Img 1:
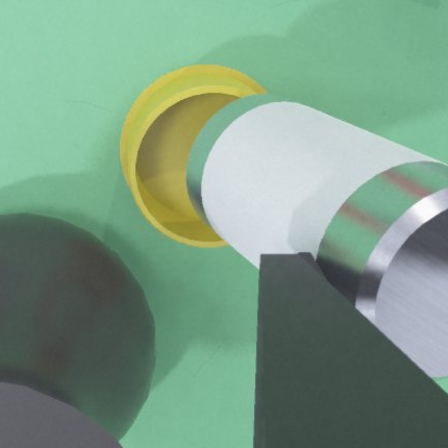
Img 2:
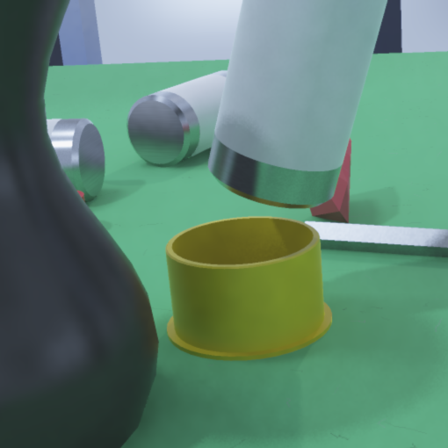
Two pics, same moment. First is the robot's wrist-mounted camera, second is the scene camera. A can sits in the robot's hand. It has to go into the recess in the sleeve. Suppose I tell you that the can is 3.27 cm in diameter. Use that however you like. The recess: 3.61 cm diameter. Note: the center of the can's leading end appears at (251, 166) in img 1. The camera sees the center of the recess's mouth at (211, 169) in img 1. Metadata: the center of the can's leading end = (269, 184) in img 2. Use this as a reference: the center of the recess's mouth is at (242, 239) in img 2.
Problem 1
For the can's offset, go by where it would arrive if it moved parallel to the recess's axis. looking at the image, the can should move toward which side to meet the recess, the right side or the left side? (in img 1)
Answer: the left side
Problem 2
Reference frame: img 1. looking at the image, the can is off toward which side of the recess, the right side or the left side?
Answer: the right side
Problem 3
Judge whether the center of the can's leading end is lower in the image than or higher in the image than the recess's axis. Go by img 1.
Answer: Higher
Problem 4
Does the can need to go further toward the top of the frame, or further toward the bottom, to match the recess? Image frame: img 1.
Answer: Further toward the bottom
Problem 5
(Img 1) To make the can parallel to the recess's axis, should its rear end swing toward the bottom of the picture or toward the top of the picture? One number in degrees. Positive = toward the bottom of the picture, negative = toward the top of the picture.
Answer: -3
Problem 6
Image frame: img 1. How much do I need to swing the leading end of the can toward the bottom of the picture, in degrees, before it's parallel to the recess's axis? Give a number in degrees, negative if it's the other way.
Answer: 3
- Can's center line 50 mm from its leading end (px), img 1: (378, 243)
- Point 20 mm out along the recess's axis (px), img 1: (220, 191)
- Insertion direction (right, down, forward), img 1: [0.00, -0.34, 0.94]
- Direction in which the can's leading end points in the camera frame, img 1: [-0.30, -0.37, 0.88]
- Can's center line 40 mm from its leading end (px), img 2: (307, 30)
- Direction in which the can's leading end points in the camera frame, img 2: [-0.24, 0.89, 0.38]
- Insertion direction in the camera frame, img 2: [0.05, 0.94, 0.32]
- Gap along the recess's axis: 13.2 mm
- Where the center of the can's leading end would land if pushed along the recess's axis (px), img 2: (273, 233)
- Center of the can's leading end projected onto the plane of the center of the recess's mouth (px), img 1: (243, 153)
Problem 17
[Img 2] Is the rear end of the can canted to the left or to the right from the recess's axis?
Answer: Right
